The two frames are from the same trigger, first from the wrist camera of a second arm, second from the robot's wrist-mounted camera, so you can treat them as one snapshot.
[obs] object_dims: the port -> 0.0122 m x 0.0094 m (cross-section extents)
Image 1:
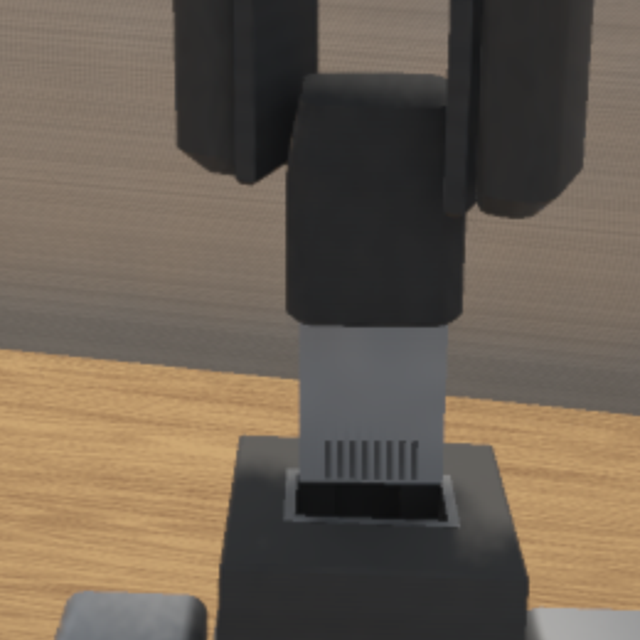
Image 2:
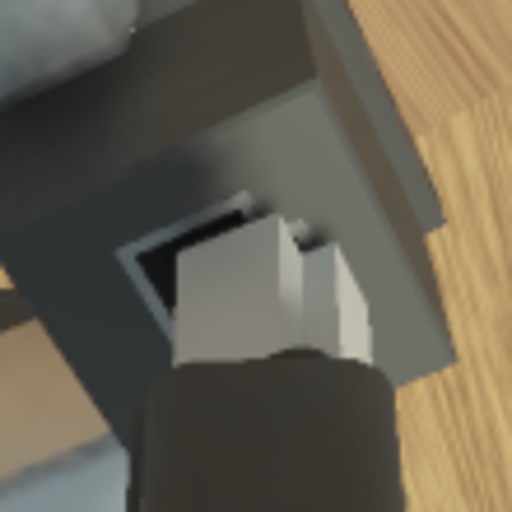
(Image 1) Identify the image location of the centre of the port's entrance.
(370, 497)
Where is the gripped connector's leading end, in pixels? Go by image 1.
(369, 463)
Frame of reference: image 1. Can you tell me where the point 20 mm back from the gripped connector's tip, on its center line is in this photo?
(373, 237)
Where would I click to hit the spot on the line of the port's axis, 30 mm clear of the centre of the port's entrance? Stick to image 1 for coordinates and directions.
(390, 138)
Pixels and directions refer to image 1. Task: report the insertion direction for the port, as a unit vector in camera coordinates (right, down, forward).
[-0.05, 0.98, 0.20]
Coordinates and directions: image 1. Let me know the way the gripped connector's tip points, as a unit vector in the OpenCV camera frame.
[-0.01, 0.96, 0.28]
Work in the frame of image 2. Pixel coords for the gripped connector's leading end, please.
(268, 304)
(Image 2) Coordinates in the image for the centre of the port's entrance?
(229, 305)
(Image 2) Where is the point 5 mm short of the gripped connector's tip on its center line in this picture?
(269, 352)
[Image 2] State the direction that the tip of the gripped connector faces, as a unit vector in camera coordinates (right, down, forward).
[0.01, -0.70, 0.72]
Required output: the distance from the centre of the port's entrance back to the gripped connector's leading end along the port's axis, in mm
1.8
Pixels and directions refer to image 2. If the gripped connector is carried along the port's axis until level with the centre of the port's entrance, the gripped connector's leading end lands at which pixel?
(265, 287)
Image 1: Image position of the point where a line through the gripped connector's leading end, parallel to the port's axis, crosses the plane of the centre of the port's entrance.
(368, 482)
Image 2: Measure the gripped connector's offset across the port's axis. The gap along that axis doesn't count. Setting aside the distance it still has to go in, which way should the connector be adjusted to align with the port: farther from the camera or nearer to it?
Farther
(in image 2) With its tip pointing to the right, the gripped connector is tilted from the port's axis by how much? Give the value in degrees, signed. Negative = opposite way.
4.8
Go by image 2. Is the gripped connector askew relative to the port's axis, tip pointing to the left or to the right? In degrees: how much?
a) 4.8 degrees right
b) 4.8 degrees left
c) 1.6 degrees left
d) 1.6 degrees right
a
